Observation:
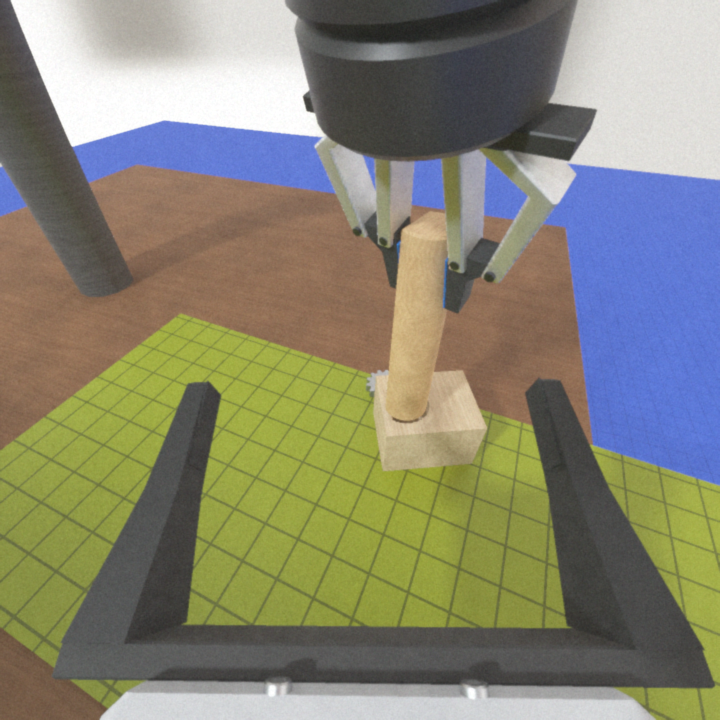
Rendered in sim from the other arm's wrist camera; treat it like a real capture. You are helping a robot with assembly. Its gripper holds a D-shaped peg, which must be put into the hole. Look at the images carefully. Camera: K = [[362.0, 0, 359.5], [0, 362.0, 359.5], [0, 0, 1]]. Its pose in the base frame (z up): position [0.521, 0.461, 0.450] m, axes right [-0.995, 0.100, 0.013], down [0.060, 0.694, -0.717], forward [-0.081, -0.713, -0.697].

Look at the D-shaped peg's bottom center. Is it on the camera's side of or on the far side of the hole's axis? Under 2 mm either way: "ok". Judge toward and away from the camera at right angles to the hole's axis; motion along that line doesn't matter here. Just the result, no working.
camera's side
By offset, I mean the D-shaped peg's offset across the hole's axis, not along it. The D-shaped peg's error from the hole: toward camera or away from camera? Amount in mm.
Toward camera, 6.0 mm.
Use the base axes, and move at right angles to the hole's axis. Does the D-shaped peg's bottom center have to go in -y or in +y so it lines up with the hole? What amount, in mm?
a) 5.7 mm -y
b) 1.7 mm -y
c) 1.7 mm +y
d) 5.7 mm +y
a
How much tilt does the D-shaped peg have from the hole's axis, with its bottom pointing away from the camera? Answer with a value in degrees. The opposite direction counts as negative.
-1
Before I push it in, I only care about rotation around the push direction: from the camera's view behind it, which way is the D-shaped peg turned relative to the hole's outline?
Clockwise
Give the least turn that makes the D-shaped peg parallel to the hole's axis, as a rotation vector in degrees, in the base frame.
[-1, 0, 0]
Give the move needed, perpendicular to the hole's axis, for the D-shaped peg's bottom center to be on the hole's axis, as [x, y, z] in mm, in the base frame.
[-1.7, -5.7, 0.0]
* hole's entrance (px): [404, 403]
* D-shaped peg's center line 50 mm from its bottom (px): [412, 351]
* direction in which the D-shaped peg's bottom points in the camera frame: [-0.01, 0.72, 0.69]
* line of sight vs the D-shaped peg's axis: 40°
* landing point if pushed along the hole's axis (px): [403, 409]
